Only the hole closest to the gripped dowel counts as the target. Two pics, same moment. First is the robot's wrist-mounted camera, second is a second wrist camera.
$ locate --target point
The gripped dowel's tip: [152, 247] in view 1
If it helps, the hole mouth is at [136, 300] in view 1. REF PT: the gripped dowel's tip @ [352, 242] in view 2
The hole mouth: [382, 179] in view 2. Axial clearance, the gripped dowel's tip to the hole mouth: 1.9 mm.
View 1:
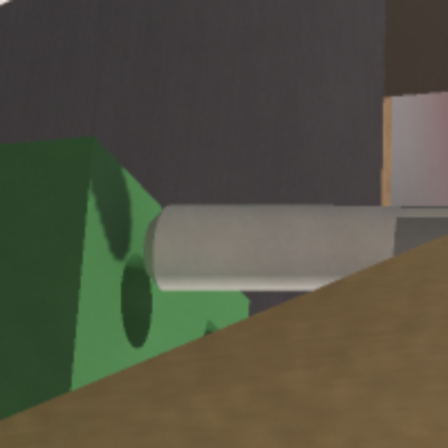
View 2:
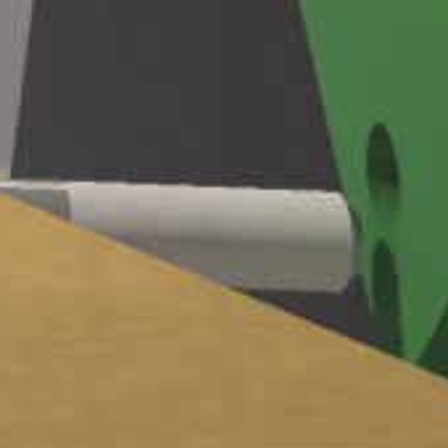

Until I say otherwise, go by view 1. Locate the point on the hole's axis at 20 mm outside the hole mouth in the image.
[397, 275]
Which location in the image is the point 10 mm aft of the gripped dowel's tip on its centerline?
[284, 247]
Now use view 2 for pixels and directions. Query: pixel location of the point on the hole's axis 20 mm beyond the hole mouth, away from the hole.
[70, 186]
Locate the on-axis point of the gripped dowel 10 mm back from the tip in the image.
[198, 236]
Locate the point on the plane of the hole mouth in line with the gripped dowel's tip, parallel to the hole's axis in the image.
[382, 242]
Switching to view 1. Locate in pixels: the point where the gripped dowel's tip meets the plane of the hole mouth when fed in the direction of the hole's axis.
[127, 250]
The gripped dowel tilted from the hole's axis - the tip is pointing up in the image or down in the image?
Up
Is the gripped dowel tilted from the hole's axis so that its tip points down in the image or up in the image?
Up
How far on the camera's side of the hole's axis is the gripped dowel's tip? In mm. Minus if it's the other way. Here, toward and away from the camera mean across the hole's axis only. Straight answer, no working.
1.8
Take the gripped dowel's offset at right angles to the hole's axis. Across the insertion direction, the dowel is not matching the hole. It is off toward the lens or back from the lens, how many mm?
Toward the lens, 1.8 mm.
